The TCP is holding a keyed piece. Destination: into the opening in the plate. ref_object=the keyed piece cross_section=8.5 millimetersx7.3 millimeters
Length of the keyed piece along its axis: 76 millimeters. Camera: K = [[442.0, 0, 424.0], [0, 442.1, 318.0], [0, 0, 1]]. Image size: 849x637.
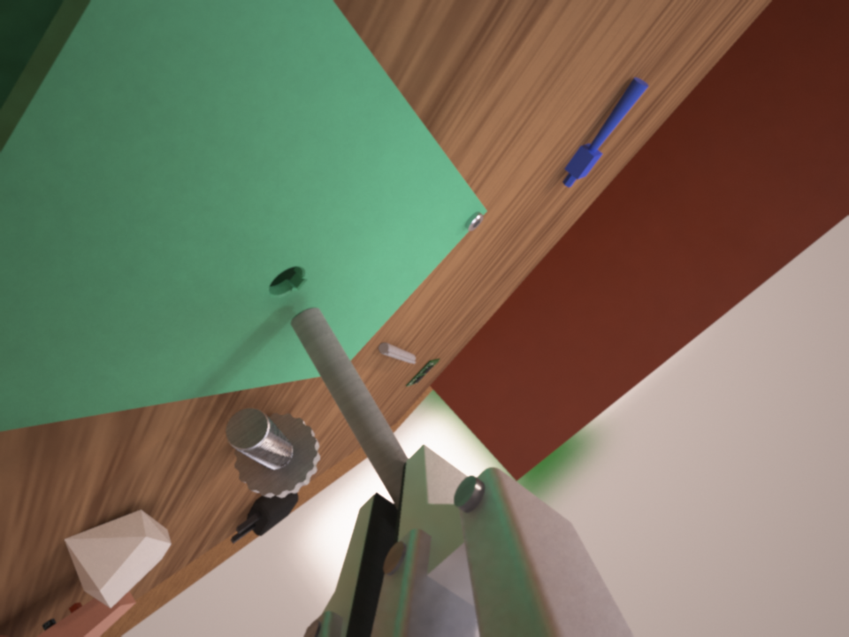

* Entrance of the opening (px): [287, 282]
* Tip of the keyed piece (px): [304, 315]
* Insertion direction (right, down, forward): [-0.67, -0.70, 0.25]
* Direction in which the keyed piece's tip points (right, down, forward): [-0.53, -0.83, 0.18]
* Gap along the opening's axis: 0.40 cm
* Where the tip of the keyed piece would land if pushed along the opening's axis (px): [293, 303]
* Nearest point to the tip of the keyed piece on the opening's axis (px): [298, 295]
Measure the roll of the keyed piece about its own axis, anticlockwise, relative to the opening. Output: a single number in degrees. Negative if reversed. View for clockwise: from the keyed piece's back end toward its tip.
4
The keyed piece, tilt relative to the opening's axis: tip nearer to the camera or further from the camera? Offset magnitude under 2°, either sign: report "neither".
Nearer
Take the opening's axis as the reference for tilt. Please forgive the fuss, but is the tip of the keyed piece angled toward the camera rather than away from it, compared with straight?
Yes
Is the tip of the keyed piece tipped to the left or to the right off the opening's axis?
Right
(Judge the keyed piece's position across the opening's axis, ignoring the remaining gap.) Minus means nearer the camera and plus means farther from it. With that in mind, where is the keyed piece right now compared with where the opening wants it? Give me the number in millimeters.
+9.2 mm
